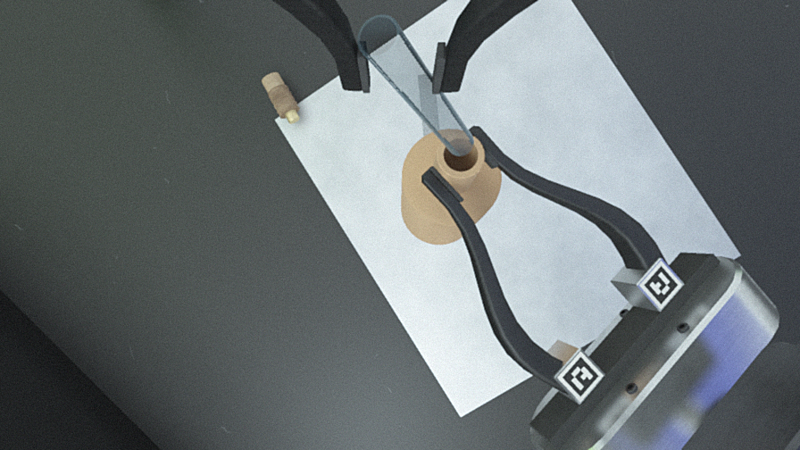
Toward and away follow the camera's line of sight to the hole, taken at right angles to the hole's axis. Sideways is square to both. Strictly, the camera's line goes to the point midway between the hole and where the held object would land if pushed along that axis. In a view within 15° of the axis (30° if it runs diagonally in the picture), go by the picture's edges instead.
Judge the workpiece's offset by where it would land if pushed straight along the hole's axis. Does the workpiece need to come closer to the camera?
Yes.

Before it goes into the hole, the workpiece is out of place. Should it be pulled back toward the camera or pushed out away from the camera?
Pulled back

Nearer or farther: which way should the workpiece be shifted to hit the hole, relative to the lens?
Nearer

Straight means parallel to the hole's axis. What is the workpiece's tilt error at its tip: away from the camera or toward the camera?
The tip is off by 9° away from the camera.

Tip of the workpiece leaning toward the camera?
No

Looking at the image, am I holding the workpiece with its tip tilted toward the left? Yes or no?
No

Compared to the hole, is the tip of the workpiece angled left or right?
Right.

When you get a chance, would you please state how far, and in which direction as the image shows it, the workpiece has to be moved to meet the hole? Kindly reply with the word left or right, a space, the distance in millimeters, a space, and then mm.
right 1.8 mm
